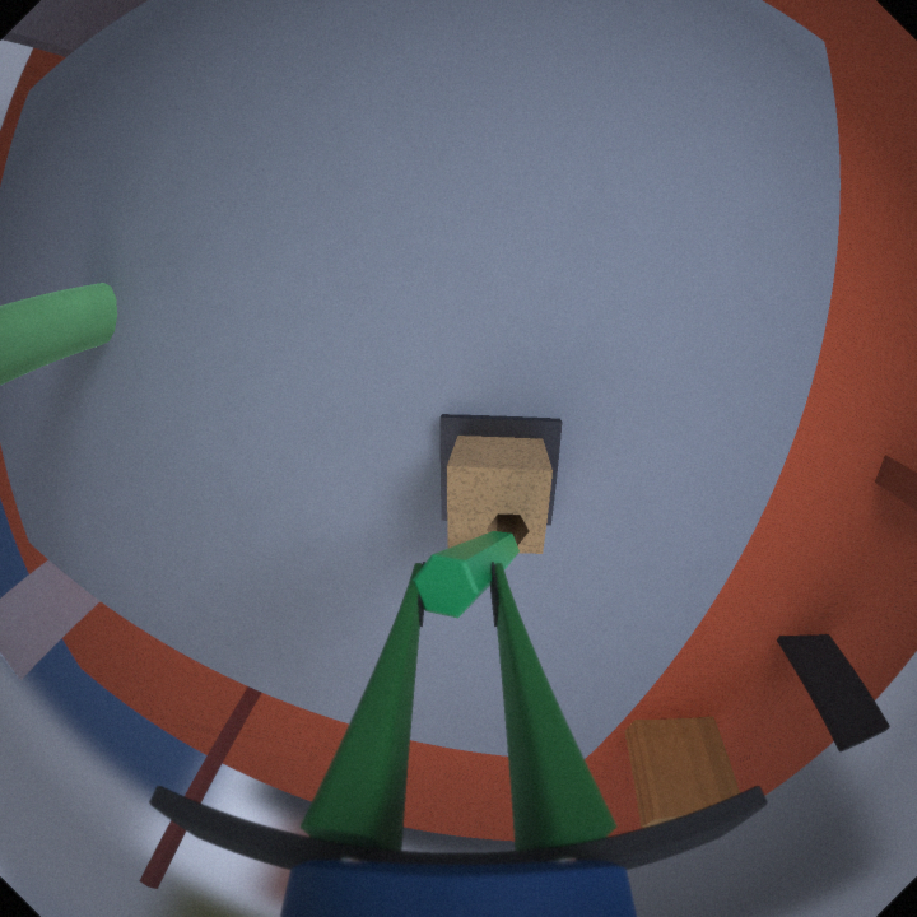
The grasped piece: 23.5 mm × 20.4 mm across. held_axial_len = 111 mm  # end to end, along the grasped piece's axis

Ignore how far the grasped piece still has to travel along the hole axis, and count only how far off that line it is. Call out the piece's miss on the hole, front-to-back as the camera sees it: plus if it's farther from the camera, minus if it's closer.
+5 mm

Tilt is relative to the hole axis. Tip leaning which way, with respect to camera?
Away from the camera.

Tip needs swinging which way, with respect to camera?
Toward the camera.

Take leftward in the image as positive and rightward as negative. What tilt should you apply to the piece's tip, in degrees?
9°

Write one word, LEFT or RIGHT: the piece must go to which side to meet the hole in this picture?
RIGHT

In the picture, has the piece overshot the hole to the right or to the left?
It has overshot to the left.

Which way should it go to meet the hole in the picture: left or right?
Right
